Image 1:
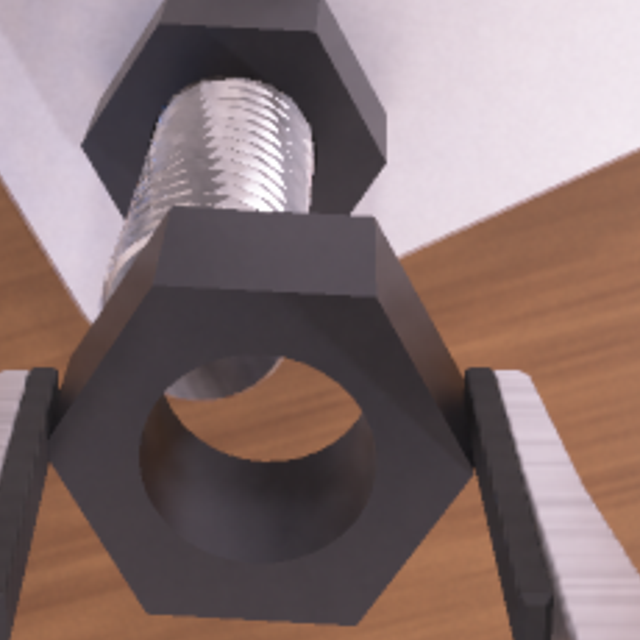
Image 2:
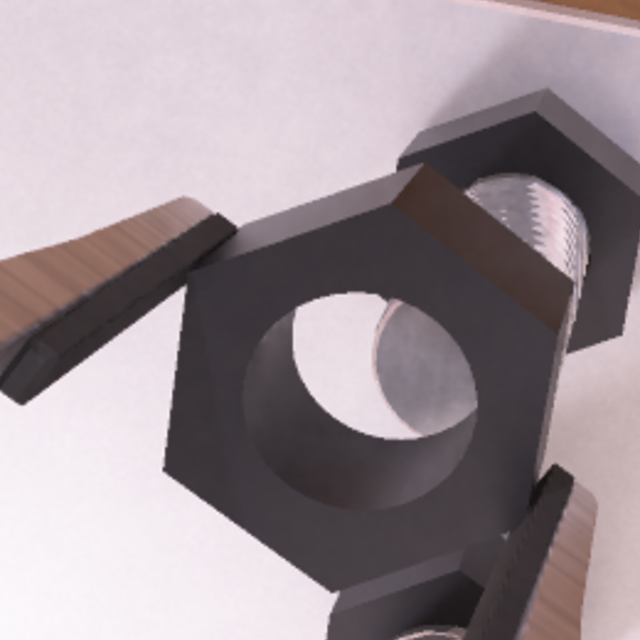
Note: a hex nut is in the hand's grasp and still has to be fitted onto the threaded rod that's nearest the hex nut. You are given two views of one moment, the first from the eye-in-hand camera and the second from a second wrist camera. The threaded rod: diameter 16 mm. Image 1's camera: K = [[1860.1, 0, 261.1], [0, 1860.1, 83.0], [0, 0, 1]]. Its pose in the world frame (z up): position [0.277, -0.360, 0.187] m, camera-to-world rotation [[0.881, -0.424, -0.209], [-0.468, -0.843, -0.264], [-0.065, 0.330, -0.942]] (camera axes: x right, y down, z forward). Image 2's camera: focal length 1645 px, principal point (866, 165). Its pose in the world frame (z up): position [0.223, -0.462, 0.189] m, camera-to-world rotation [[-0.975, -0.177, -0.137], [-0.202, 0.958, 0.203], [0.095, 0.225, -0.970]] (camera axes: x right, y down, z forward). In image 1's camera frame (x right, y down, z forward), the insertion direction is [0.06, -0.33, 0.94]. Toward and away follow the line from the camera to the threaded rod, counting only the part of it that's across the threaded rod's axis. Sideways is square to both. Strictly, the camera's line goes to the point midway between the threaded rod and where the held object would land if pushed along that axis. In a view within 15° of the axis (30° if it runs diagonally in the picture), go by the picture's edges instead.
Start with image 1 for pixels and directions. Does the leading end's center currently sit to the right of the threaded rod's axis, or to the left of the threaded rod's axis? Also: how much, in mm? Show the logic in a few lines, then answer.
Leading end at (266, 366), threaded rod at (197, 317)
Gap along the axis ≈ 6.4 mm
Pushed straight on, it lands at (271, 327)
Its miss has a component of 74.8 px to the right
Scale that way ≈ 12.76 px/mm
Offset = 74.8 / 12.76 = 5.9 mm
Final answer: 5.9 mm right
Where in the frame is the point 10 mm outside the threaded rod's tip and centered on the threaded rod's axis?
(184, 379)
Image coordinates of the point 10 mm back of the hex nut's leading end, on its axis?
(260, 434)
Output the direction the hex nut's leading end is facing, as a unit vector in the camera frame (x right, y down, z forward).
[0.05, -0.33, 0.94]
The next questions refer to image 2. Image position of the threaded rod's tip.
(464, 363)
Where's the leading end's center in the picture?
(398, 341)
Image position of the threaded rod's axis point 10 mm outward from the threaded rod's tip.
(446, 407)
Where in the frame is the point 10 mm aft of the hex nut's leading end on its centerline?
(371, 385)
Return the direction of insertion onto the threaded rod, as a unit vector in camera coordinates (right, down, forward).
[-0.10, -0.23, 0.97]
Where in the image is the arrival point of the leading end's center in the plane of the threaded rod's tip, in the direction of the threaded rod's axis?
(412, 316)
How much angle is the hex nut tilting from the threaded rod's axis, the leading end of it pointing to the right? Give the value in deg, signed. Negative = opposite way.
1
